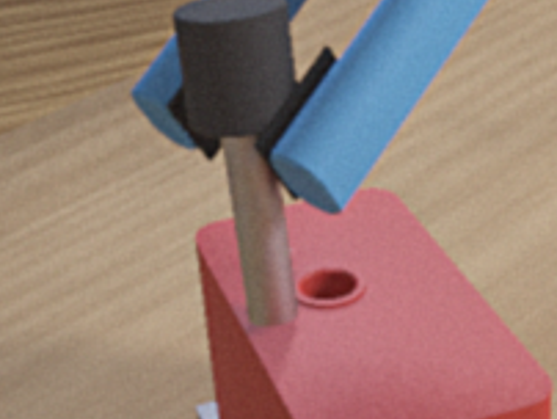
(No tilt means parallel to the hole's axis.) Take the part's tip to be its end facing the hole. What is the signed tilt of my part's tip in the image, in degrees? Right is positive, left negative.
2°
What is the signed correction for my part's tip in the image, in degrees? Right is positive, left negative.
-2°
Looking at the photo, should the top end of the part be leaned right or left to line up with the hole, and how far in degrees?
Right, 2°
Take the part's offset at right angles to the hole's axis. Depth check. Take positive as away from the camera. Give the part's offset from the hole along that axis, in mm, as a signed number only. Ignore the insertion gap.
-11.6
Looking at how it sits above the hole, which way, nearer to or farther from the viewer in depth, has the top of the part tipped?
Away from the viewer
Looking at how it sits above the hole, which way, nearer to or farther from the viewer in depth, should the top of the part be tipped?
Toward the viewer
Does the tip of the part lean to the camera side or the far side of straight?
It leans to the camera side, by 7°.
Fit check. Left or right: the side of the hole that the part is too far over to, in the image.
Left
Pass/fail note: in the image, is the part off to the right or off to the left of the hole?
Off to the left
